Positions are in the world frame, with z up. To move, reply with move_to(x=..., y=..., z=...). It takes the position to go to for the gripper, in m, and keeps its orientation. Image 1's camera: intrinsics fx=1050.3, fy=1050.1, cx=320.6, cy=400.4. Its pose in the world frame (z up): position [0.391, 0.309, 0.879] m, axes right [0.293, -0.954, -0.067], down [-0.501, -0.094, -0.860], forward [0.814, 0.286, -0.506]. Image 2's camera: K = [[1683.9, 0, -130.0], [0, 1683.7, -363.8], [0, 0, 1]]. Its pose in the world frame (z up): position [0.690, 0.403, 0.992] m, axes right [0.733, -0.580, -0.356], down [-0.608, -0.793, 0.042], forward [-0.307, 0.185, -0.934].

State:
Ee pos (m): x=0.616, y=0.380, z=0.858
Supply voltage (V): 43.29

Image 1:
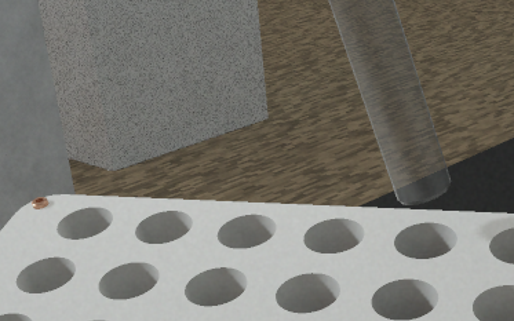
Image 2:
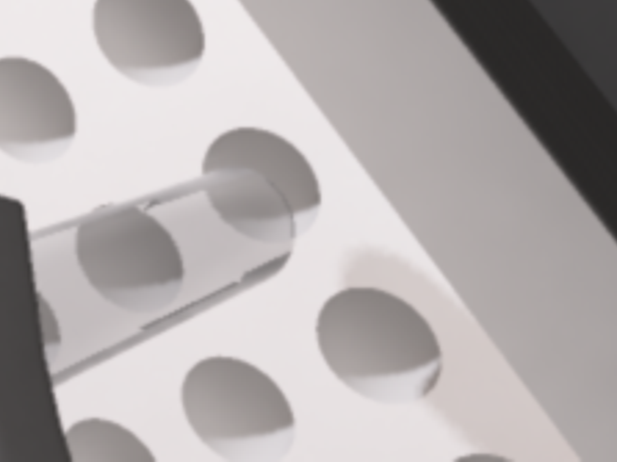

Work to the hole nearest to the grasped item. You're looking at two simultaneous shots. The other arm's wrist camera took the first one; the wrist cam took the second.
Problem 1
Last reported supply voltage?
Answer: 43.29 V
